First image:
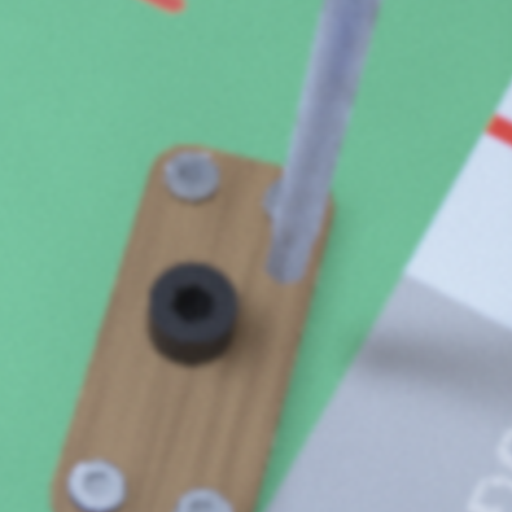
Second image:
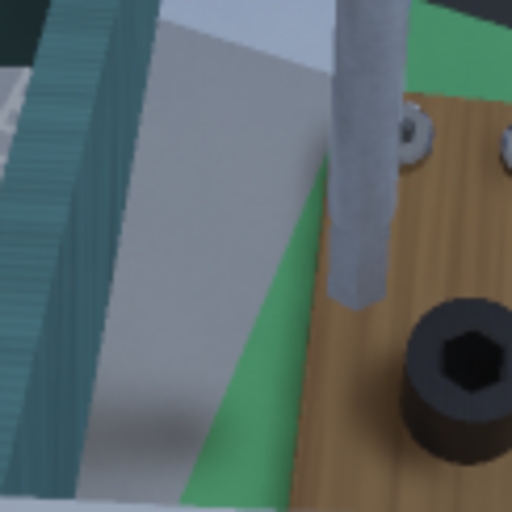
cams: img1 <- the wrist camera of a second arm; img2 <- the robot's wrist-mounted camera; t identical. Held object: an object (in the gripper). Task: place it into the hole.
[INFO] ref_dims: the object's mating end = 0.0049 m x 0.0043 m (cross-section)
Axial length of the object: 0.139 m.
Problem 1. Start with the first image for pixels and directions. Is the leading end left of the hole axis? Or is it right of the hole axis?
right
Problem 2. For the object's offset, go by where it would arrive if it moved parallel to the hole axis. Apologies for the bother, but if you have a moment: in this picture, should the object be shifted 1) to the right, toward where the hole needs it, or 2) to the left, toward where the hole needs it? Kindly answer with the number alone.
2
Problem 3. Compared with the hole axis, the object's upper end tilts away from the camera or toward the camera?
toward
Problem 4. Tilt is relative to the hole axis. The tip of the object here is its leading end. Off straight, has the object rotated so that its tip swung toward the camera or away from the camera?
Away from the camera
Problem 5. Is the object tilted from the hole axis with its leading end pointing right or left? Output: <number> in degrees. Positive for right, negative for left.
-1
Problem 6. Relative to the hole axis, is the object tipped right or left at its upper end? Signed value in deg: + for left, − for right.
-1
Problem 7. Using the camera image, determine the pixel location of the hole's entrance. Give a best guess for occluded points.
[193, 301]
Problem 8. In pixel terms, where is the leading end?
[285, 266]
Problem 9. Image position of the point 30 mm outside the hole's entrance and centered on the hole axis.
[206, 173]
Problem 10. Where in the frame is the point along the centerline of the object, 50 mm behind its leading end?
[343, 38]
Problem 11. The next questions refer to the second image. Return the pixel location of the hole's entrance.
[473, 358]
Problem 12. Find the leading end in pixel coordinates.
[357, 284]
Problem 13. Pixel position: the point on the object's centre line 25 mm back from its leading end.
[368, 74]
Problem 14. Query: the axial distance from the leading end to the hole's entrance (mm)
11 mm
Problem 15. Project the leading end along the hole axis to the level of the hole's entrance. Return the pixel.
[348, 362]
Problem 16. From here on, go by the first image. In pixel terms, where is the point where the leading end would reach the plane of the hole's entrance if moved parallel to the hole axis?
[276, 311]
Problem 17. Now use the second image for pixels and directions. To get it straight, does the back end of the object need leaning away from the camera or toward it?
Toward the camera
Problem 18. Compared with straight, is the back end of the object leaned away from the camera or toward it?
Away from the camera
